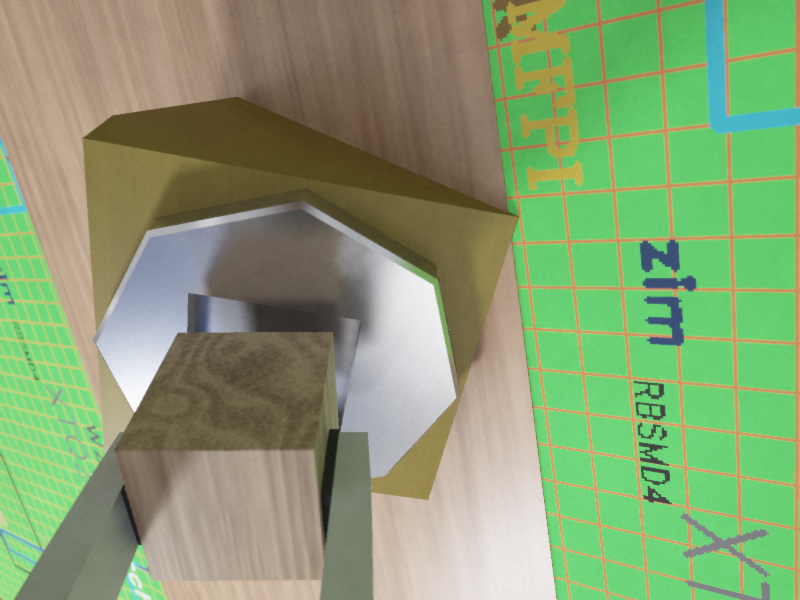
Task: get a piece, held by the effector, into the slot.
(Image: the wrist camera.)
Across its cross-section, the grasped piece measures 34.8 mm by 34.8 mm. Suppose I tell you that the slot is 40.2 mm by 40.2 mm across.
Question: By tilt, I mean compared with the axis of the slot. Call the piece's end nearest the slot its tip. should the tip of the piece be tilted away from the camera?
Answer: no

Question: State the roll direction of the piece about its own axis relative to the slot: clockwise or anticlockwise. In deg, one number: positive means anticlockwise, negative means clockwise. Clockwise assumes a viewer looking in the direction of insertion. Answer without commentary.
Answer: +11.0

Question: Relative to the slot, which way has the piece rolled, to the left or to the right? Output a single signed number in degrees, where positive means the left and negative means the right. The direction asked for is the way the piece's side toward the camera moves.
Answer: +11.0

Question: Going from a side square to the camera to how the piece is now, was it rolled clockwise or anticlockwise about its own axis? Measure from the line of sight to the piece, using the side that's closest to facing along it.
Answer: anticlockwise
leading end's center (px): [263, 393]
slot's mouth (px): [268, 374]
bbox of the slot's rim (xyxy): [185, 292, 362, 443]
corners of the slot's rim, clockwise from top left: [187, 292], [362, 320], [338, 443], [185, 422]
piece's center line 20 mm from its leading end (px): [246, 452]
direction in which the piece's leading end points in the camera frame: [-0.01, -0.49, 0.87]
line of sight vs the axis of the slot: 40.0 degrees
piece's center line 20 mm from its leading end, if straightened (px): [246, 455]
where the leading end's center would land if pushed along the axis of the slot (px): [269, 374]
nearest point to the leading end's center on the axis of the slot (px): [263, 393]
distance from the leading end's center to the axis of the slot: 0.0 mm
